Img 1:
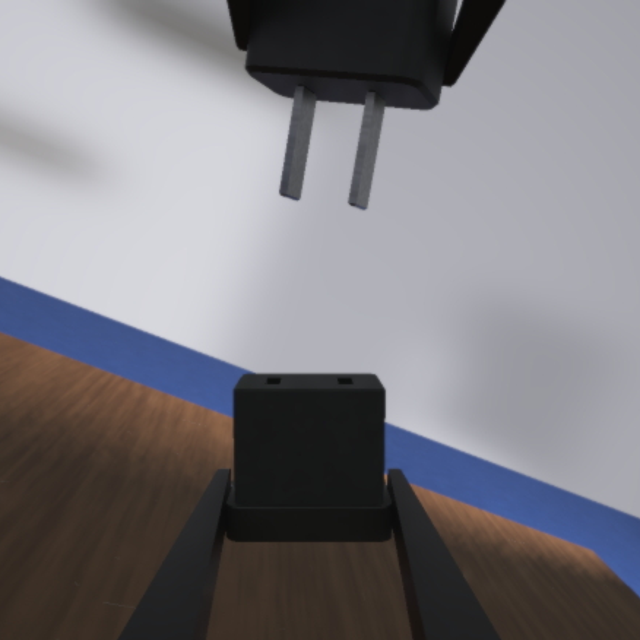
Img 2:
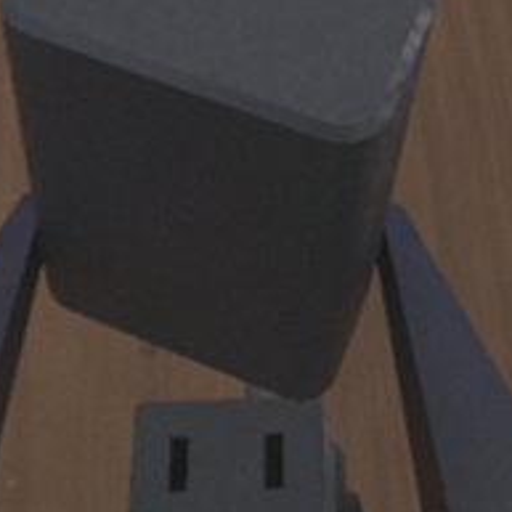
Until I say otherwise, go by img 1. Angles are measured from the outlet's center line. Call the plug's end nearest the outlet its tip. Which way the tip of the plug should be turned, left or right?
It should be turned to the right.
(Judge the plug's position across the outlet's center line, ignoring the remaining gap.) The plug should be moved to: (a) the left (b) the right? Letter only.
a
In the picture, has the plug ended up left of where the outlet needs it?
No
